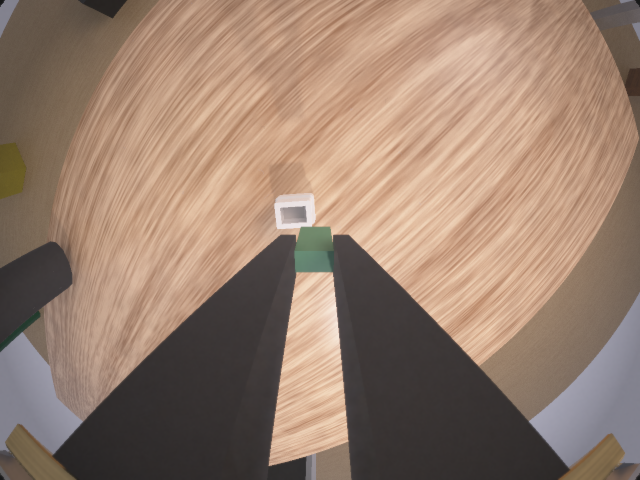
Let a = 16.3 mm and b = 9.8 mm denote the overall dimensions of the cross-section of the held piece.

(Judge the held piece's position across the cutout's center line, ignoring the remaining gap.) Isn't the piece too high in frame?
No

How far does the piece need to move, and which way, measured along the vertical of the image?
1 mm toward the top

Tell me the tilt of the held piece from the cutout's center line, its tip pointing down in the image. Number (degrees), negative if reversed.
0

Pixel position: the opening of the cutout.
[293, 215]

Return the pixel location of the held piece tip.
[315, 235]

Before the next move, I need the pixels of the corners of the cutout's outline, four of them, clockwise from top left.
[279, 207], [305, 206], [306, 222], [281, 223]

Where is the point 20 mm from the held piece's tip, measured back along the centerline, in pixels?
[315, 247]

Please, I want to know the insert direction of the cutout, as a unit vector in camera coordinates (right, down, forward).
[0.00, -0.33, 0.95]

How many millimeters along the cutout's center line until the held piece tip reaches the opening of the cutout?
Can't tell exactly from nearly end-on: probably 32 to 51 mm. A side view would help.

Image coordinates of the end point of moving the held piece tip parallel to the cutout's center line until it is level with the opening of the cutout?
[316, 216]
